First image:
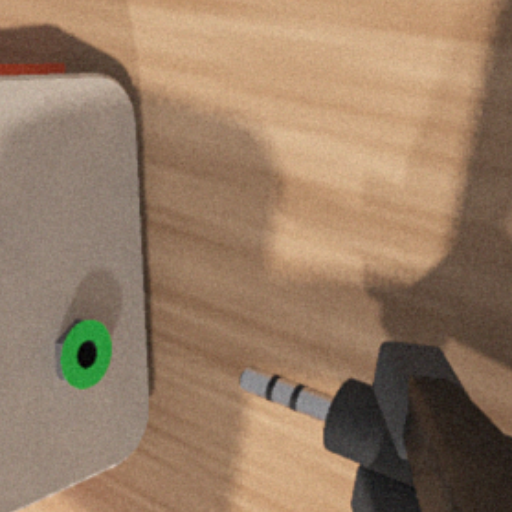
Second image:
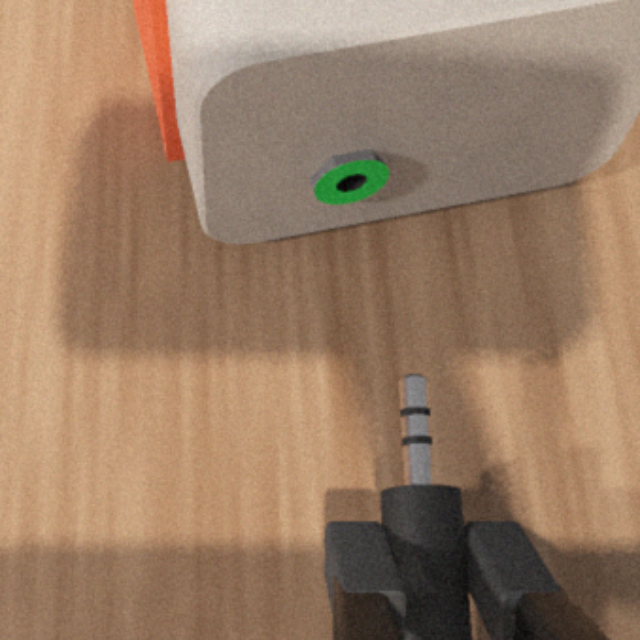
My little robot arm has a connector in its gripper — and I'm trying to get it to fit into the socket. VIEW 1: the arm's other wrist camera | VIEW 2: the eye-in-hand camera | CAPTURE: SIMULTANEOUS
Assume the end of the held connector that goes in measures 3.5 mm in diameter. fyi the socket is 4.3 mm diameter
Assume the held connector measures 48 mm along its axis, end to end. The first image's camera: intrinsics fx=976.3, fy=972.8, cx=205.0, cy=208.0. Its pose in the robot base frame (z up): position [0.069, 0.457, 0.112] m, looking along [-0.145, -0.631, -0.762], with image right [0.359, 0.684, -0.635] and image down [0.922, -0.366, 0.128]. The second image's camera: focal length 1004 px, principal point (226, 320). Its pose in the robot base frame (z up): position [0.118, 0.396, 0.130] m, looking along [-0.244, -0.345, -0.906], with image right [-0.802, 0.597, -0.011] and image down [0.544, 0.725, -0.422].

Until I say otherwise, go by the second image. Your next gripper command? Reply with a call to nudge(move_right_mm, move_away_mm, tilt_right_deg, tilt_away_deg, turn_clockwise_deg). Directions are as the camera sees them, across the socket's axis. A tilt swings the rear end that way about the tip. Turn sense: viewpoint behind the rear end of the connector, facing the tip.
nudge(-0.2, -2.2, 13, -3, 0)
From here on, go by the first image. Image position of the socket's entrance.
(87, 354)
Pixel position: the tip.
(244, 376)
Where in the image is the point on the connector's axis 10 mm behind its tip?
(312, 403)
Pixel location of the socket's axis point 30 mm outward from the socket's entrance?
(251, 389)
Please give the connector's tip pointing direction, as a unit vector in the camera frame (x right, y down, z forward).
[-0.82, -0.24, 0.51]
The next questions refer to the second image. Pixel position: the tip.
(413, 376)
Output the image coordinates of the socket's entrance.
(351, 182)
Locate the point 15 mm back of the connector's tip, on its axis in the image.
(420, 499)
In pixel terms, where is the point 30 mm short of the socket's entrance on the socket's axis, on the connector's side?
(416, 391)
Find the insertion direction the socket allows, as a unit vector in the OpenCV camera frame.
[-0.20, -0.89, 0.42]
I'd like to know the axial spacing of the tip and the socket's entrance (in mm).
27
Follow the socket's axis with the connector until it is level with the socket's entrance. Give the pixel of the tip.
(355, 190)
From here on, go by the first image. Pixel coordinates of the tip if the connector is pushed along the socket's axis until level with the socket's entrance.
(96, 346)
